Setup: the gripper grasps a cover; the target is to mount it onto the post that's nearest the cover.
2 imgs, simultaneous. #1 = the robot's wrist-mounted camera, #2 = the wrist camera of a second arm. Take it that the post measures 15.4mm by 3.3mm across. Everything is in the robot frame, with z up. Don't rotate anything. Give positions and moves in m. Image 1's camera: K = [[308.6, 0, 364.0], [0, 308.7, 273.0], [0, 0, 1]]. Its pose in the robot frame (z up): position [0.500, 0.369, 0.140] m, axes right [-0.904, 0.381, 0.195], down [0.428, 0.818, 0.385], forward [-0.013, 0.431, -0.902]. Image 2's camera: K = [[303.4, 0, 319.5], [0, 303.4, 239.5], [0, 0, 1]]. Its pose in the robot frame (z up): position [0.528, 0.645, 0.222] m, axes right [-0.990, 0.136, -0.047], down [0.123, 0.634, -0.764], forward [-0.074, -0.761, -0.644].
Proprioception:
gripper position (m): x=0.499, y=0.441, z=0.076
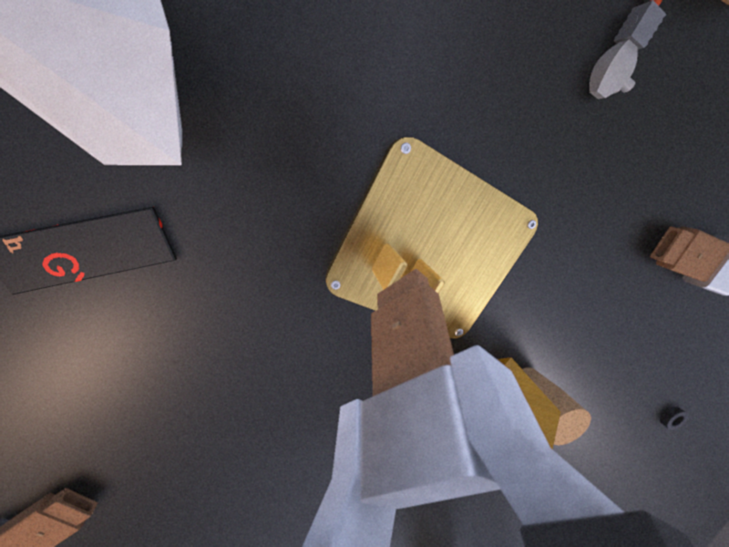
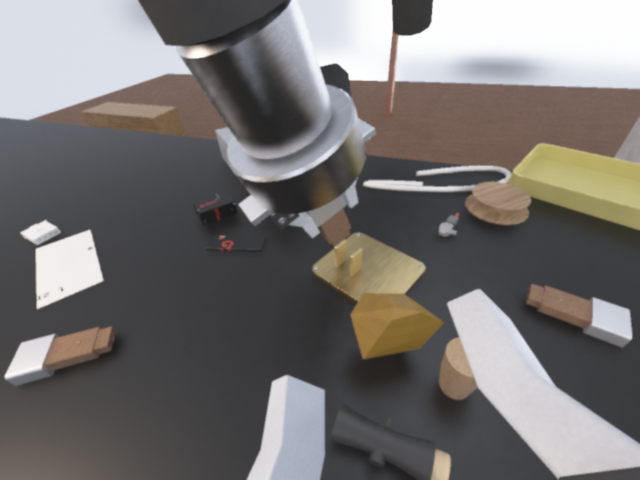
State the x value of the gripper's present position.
0.499 m
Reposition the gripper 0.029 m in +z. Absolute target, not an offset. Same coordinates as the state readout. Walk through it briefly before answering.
Now at x=0.499, y=0.441, z=0.076
Move by x=0.000, y=0.000, z=0.029
x: 0.499 + 0.000 = 0.499
y: 0.441 + 0.000 = 0.441
z: 0.076 + 0.029 = 0.105
Answer: x=0.499, y=0.441, z=0.105
